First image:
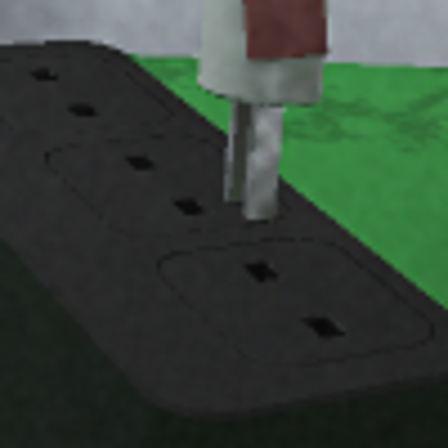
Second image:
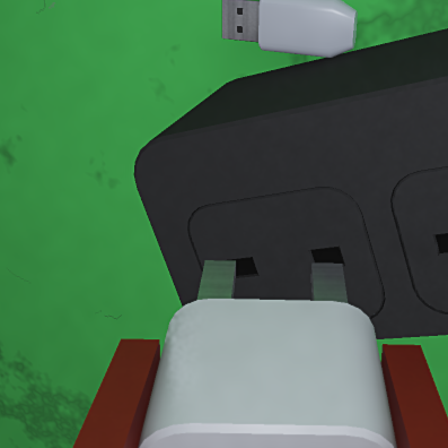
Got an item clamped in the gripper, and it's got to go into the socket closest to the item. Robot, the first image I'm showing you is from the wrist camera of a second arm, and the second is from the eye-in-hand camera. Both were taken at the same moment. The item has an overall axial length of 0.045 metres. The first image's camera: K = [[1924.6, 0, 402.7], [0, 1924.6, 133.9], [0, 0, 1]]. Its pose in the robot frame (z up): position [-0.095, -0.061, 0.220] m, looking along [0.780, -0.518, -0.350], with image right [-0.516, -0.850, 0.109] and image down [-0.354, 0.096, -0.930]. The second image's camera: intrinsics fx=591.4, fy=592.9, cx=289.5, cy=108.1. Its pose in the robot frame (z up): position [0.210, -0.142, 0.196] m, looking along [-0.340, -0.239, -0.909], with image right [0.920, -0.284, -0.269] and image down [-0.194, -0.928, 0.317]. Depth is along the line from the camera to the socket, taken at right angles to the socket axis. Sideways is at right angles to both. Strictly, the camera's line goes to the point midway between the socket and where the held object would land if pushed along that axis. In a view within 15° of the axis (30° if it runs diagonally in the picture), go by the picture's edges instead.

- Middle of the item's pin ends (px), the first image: (247,211)
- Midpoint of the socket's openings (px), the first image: (293,297)
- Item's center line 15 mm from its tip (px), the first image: (254,119)
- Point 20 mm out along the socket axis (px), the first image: (304,186)
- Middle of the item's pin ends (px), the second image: (273,268)
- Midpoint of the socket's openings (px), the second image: (283,263)
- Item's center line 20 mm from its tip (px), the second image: (271,339)
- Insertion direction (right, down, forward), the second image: [0.27, -0.32, 0.91]
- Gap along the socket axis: 15 mm
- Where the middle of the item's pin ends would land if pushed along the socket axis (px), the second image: (292,232)
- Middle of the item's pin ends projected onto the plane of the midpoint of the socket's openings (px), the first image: (240,292)
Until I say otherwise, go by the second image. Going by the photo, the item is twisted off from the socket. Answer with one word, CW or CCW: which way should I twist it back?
CCW
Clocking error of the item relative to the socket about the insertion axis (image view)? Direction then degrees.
CW 20 deg
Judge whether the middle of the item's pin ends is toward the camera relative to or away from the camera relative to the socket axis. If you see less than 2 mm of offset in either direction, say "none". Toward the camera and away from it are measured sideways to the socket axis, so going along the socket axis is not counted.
Toward
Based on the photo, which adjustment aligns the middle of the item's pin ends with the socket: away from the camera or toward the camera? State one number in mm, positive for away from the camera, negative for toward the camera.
9
